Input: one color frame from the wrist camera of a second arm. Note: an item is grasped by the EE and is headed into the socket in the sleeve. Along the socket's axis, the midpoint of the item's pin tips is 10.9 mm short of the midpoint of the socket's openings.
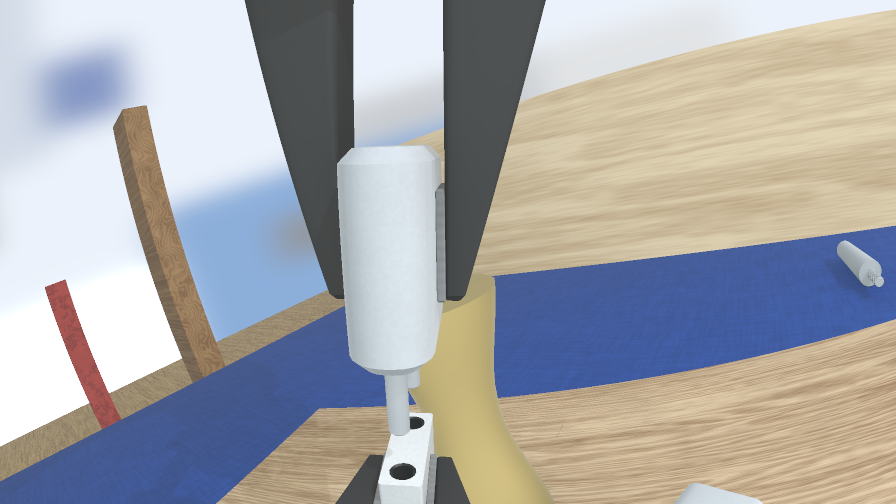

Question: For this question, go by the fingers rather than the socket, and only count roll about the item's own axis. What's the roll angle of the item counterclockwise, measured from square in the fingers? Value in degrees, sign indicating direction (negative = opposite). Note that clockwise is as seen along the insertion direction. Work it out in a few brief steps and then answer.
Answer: Across its tip, its midline runs from [396, 406] to [415, 407]
Square in the fingers, that would run from [396, 406] to [415, 407]
So it's rolled about 0°
Answer: 0
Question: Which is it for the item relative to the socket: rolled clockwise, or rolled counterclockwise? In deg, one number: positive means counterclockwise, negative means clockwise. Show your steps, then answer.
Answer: Across its tip, its midline runs from [396, 406] to [415, 407]
Matched to the socket, that would run from [396, 406] to [415, 407]
So it's rolled about 0°
Answer: 0
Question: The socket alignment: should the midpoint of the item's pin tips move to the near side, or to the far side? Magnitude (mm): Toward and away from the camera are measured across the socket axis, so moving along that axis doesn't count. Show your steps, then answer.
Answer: Tip at [405, 406], socket at [408, 445]
Gap along the axis ≈ 10.9 mm
Pushed straight in, it lands at [408, 445]
Its miss has a component of 0.0 px to the near side
Scale that way ≈ 2.56 px/mm
Offset = 0.0 / 2.56 = 0.0 mm
Answer: 0.0 mm
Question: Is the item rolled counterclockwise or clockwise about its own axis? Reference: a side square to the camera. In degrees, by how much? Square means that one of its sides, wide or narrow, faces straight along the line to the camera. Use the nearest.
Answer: 9° clockwise
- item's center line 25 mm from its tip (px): [400, 300]
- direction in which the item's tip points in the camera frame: [0.01, 0.97, 0.24]
